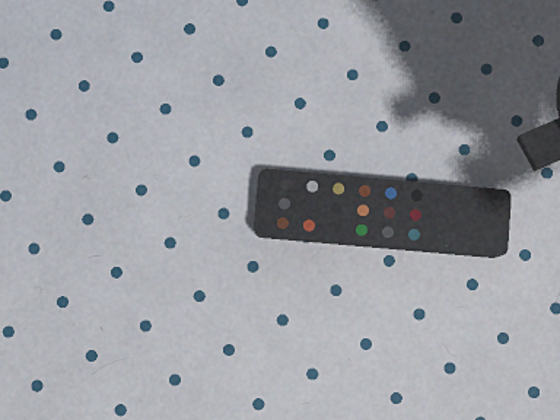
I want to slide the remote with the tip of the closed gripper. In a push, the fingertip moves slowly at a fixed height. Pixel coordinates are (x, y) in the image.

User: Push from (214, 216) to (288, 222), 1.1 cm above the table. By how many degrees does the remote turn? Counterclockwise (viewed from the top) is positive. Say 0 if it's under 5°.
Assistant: 0
